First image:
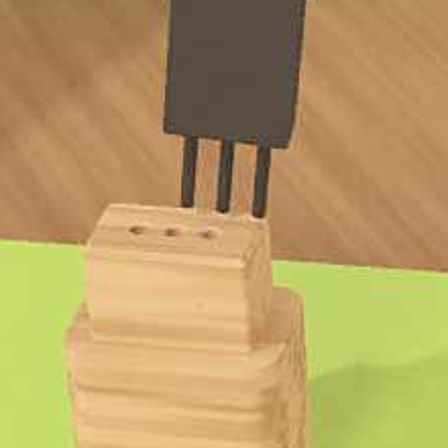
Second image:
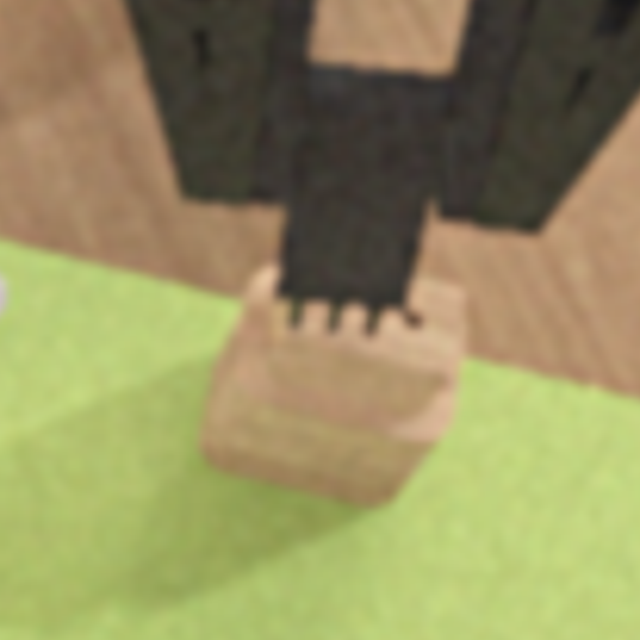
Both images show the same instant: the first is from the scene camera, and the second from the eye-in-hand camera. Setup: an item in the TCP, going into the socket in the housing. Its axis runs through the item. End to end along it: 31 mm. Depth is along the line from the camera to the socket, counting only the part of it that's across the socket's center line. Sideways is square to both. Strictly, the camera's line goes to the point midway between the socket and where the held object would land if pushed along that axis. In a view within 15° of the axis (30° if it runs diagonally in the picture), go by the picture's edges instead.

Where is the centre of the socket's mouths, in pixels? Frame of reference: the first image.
x=175, y=230
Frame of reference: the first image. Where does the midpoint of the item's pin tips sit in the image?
x=222, y=209
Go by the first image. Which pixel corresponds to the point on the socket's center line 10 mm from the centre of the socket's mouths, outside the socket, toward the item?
x=163, y=104
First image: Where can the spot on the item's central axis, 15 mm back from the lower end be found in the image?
x=237, y=21
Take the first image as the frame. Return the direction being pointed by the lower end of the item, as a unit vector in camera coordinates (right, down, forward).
[-0.01, 0.76, 0.65]
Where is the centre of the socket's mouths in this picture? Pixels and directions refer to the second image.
x=377, y=311
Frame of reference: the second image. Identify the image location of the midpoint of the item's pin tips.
x=332, y=327
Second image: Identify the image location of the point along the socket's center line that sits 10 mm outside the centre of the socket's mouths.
x=413, y=250
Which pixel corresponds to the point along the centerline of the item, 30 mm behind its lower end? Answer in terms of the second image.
x=376, y=102
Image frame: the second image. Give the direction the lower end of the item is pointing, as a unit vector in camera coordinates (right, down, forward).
[0.01, 0.51, 0.86]
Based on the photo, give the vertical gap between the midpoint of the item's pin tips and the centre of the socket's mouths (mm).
0.6 mm
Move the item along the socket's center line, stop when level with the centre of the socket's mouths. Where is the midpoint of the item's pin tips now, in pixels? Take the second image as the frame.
x=330, y=330
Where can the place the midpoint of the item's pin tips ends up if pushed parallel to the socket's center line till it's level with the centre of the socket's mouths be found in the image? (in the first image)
x=223, y=216
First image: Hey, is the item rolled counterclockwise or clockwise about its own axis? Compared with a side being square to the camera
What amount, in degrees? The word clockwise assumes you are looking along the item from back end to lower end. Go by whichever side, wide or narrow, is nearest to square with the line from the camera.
clockwise, 7°
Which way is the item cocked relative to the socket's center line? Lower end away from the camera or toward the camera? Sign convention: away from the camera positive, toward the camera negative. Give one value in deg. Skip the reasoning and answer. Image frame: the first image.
3
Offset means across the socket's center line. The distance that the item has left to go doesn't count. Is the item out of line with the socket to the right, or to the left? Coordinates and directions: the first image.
right
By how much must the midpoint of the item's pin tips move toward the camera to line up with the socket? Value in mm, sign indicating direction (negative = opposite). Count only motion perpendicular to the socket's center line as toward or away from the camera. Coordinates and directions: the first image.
1.3
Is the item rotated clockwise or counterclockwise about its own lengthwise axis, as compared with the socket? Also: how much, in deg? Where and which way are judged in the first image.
counterclockwise, 6°
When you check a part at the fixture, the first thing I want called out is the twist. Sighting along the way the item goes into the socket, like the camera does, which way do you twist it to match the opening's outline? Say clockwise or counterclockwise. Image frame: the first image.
clockwise
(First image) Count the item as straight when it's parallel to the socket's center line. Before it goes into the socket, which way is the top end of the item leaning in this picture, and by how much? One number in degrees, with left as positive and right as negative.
-7°
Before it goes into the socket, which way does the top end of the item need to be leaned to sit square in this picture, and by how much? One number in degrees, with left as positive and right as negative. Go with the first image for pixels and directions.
7°
